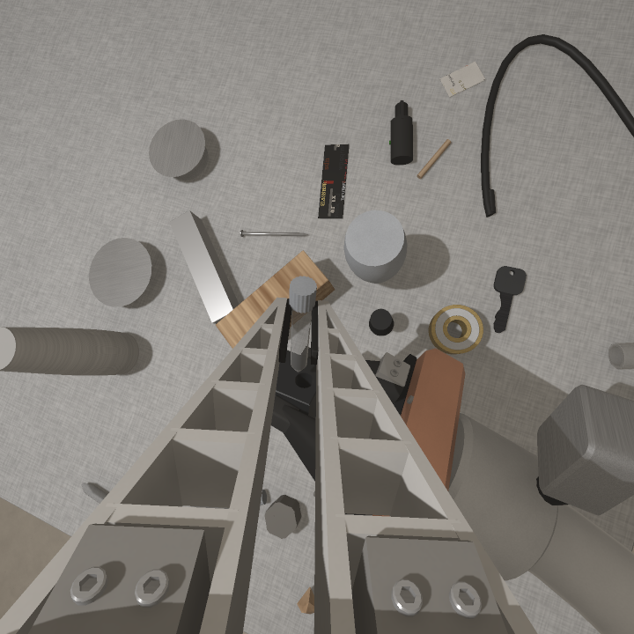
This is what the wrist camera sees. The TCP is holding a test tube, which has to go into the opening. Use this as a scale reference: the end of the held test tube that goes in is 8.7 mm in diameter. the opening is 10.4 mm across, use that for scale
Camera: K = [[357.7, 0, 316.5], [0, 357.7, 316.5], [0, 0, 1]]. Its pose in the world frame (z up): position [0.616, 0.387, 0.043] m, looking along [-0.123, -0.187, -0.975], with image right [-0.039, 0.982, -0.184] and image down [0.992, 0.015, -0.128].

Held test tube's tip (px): (298, 370)
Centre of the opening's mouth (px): (304, 380)
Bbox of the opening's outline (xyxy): [294, 372, 313, 388]
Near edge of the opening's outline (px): (303, 388)
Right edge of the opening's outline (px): (313, 381)
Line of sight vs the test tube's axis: 30.0 degrees
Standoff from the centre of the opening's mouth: 7.7 mm
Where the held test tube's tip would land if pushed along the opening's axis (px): (297, 379)
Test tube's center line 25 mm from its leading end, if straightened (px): (300, 338)
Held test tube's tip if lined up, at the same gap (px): (304, 371)
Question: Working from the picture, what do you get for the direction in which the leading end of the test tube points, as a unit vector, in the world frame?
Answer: [0.52, -0.21, -0.83]
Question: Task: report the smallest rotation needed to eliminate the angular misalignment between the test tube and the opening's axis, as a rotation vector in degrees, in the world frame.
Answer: [-1, -8, 2]
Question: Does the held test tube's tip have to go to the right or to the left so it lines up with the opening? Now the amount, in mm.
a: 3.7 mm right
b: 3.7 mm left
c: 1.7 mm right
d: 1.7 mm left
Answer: a
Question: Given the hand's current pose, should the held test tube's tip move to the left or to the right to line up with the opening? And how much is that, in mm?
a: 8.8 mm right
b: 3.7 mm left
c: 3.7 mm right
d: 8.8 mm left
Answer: c
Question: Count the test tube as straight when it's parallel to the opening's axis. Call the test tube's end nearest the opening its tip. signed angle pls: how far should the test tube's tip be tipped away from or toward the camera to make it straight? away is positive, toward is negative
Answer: -8.4°
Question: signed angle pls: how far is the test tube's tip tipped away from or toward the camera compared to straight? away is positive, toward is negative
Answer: +8.4°
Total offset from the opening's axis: 3.7 mm
